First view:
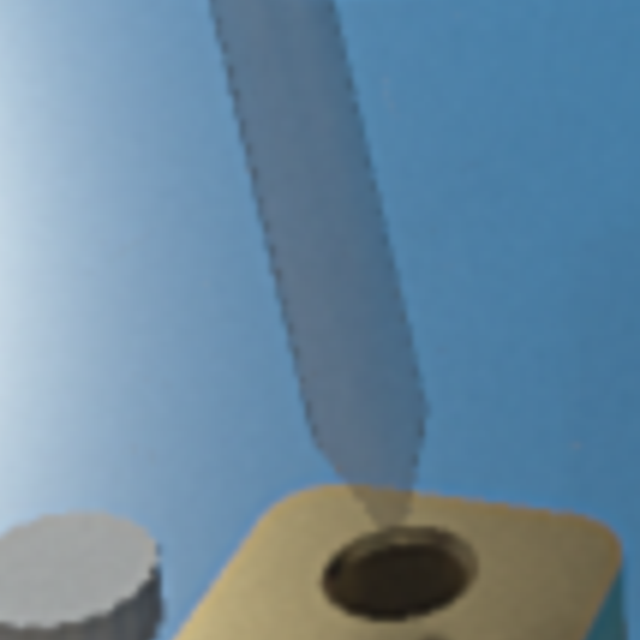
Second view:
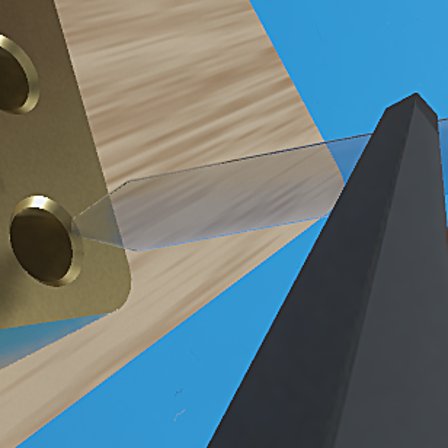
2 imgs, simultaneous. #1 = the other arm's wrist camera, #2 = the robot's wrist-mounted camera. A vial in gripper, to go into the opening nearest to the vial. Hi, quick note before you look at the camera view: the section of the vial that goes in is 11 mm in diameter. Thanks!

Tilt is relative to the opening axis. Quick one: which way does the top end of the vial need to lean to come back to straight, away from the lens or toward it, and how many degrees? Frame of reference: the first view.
Toward the lens, 18°

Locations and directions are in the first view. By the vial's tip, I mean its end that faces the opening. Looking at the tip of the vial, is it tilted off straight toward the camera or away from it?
Toward

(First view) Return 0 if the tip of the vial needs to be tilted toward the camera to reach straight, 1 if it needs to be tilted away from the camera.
1

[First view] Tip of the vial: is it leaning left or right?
Right.

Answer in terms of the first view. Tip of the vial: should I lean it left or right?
Left.
